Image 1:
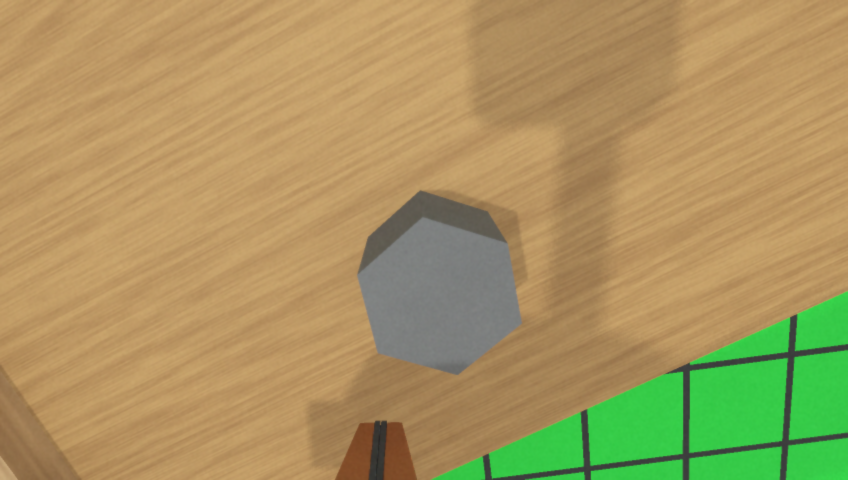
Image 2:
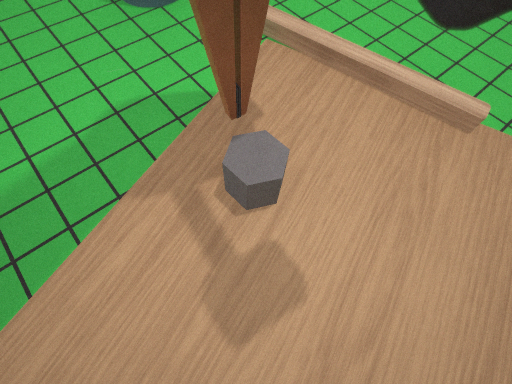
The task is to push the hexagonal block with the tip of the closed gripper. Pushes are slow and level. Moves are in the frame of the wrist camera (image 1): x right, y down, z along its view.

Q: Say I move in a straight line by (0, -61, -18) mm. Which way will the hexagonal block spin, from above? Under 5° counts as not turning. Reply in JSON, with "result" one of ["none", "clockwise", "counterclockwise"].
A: {"result": "clockwise"}

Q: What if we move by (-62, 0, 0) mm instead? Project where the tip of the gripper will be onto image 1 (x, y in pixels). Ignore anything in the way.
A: (181, 432)
